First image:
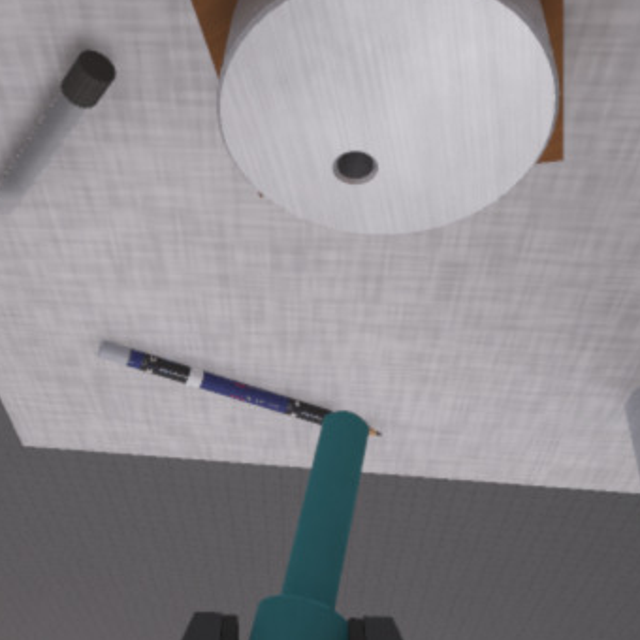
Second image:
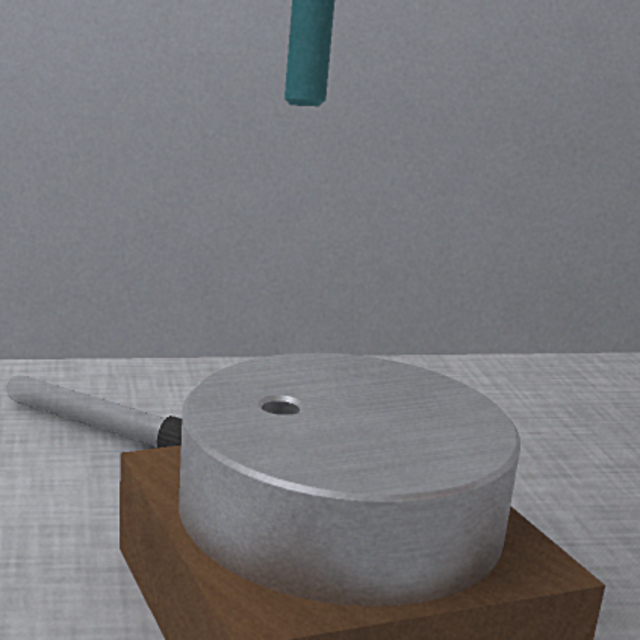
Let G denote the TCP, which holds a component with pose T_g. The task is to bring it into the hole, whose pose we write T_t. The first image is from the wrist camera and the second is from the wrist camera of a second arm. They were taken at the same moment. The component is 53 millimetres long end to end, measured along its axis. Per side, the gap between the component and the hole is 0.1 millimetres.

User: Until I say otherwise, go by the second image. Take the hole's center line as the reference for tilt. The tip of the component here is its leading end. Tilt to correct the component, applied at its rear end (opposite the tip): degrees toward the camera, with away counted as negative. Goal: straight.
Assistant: 9°
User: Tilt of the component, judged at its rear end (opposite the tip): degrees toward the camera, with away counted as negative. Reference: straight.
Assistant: -9°
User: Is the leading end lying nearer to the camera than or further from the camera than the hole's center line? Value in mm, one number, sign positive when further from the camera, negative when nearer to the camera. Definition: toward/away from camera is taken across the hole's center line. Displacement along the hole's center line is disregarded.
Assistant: 0.0
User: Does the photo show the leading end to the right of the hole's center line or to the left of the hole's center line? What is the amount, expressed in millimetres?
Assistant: Right, 0.1 mm
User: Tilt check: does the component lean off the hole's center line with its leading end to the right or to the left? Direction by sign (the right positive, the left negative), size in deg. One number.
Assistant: 0
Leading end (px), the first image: (347, 419)
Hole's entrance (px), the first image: (355, 168)
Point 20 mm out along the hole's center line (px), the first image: (353, 227)
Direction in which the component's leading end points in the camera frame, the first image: [0.26, -0.68, 0.68]
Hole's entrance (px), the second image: (281, 404)
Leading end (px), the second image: (304, 106)
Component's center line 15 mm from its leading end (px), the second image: (310, 32)
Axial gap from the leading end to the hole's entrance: 70.2 mm
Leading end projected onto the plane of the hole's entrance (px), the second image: (281, 404)
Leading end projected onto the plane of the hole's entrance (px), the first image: (355, 167)
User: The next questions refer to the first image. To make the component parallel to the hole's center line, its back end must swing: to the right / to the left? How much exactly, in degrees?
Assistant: Right, 9 deg
